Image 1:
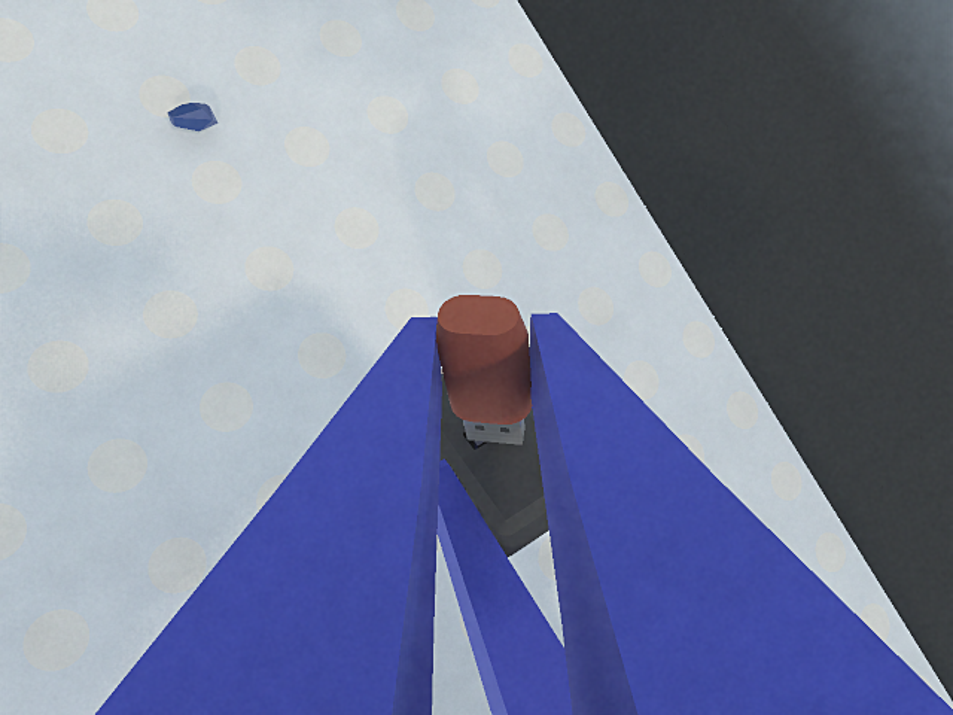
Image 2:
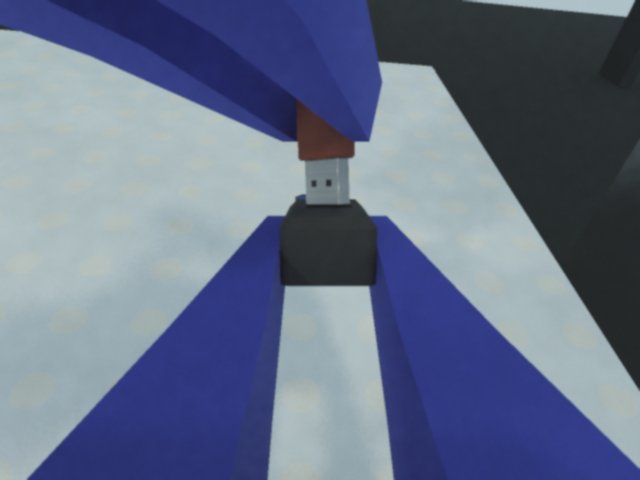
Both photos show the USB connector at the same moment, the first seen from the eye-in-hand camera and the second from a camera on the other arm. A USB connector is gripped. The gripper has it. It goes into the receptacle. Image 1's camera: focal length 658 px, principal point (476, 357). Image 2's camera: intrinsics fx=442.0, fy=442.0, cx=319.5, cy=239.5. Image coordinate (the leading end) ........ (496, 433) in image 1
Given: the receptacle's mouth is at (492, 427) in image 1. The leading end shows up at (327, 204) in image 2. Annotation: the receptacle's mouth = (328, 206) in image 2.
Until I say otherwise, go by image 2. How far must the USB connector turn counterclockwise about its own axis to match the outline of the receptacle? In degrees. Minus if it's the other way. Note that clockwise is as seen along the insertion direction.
42.9
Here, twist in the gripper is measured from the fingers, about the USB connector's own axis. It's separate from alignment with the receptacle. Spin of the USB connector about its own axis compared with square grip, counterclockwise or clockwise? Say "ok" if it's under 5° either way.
Clockwise
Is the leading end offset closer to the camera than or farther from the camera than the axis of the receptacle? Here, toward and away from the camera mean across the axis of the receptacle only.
Closer
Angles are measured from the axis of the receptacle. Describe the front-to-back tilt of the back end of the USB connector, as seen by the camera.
Leaning away from the camera
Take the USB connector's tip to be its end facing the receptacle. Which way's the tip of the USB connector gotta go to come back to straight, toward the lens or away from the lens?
Away
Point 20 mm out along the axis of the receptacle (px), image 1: (491, 377)
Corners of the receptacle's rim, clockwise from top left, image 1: (461, 433), (508, 405), (521, 421), (474, 450)
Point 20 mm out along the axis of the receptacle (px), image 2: (329, 130)
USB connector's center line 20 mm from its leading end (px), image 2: (325, 128)
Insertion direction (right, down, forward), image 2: [0.00, 0.98, 0.21]
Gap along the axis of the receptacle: 0.07 cm
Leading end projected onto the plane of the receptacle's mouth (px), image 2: (327, 207)
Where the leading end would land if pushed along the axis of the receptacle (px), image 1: (496, 435)
